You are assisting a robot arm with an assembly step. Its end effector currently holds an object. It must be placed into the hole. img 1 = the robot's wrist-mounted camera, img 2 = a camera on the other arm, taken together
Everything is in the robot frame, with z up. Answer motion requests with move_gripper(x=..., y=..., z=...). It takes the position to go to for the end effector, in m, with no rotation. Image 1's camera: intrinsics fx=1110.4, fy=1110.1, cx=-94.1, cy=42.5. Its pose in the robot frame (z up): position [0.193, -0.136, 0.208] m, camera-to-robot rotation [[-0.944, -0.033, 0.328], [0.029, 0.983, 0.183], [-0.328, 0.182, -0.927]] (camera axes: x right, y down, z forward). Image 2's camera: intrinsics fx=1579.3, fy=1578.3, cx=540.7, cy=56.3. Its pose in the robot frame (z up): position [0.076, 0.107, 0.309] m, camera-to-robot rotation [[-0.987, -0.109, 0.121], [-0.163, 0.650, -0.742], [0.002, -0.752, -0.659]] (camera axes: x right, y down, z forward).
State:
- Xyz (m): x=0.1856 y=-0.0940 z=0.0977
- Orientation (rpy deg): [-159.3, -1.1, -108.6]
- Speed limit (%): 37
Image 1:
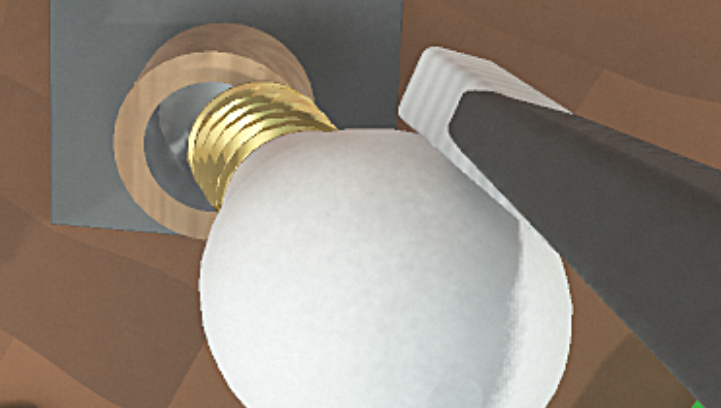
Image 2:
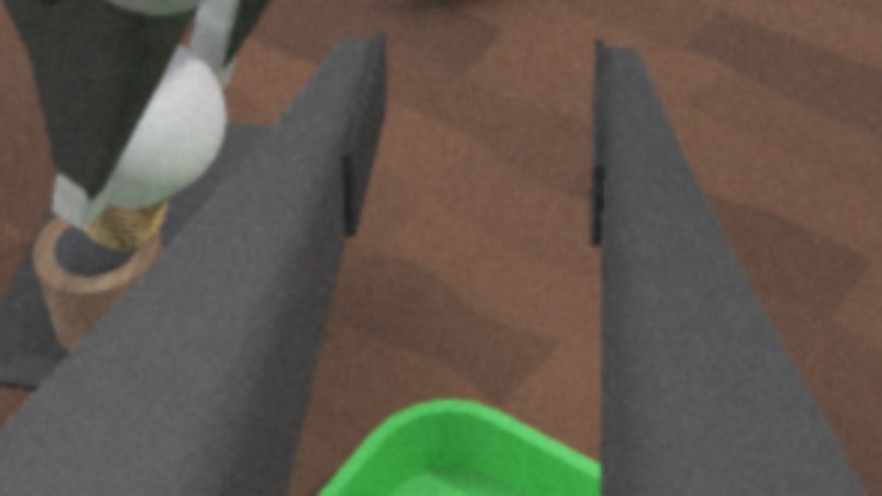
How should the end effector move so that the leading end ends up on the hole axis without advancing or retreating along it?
move_gripper(x=0.1910, y=-0.0910, z=0.0977)

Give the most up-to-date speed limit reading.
37%
